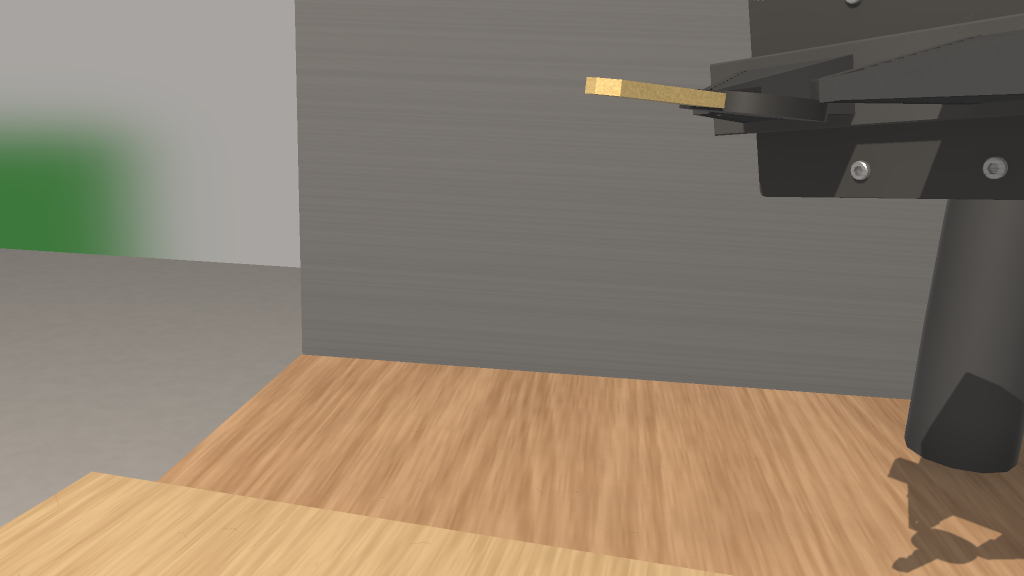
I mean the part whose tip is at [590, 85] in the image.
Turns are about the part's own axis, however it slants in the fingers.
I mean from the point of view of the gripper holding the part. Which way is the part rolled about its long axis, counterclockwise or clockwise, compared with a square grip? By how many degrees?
8° counterclockwise
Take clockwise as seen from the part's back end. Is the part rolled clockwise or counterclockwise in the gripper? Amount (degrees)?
8° counterclockwise
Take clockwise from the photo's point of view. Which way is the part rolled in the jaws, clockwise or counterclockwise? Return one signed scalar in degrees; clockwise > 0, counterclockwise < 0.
8
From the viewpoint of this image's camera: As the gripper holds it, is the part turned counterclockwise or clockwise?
clockwise
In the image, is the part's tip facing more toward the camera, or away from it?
toward
